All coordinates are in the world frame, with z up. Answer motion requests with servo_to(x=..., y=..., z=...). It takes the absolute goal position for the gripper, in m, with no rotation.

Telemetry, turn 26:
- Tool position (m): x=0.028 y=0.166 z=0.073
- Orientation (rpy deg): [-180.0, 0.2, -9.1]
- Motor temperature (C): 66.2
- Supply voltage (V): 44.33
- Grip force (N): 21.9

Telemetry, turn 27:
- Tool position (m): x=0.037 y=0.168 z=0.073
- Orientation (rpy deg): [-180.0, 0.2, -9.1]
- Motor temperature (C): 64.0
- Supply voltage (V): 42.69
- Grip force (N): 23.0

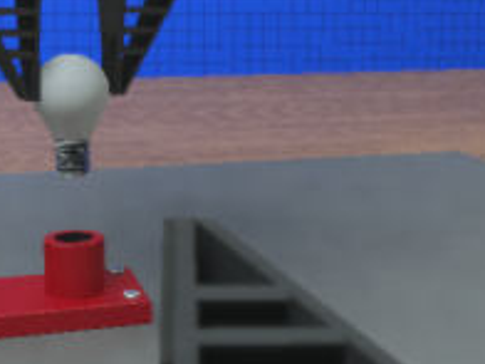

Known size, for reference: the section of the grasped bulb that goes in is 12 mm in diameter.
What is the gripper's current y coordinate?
0.168
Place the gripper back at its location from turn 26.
servo_to(x=0.028, y=0.166, z=0.073)
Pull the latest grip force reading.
23.0 N
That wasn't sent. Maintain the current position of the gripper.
servo_to(x=0.037, y=0.168, z=0.073)
